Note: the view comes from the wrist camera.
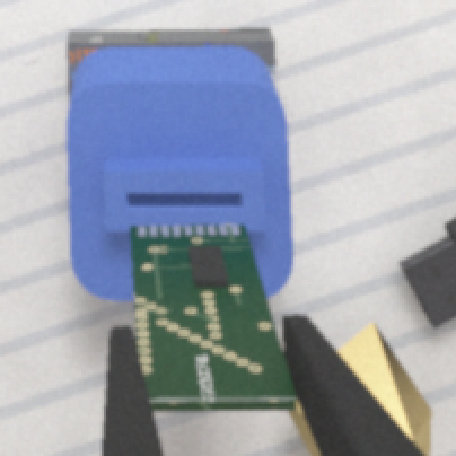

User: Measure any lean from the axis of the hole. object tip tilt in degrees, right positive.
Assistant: -1.8
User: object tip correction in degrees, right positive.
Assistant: 1.8
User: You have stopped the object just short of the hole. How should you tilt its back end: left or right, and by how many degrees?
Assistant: Left, 1.8°
